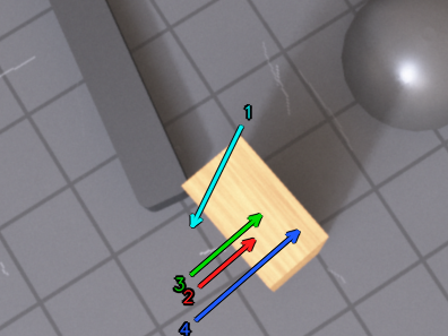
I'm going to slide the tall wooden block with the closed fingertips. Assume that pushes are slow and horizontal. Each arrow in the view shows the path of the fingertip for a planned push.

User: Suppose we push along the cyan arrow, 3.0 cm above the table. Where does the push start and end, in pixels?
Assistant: From (241, 126) to (192, 225)

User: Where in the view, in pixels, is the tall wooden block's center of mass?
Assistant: (259, 224)

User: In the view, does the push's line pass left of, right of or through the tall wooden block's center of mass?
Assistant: Left of it

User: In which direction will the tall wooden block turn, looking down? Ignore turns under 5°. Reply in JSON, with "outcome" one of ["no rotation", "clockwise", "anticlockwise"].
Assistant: {"outcome": "anticlockwise"}
